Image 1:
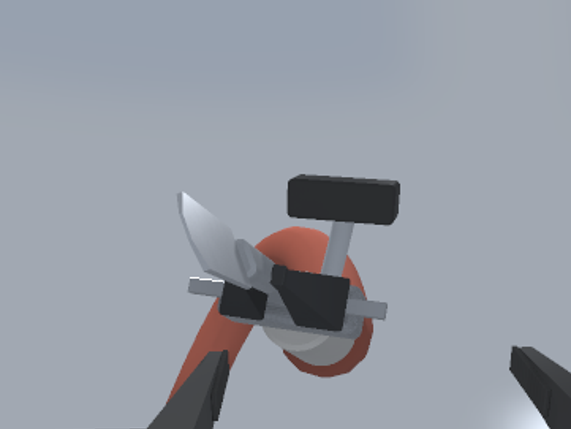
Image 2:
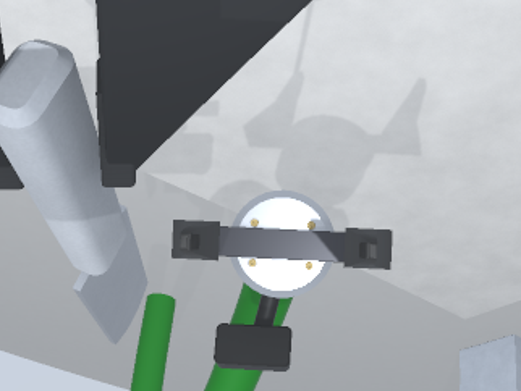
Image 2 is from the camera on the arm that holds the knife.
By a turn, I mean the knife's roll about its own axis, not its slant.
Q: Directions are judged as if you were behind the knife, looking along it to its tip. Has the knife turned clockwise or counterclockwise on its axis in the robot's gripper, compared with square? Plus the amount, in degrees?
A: Clockwise, 28 degrees
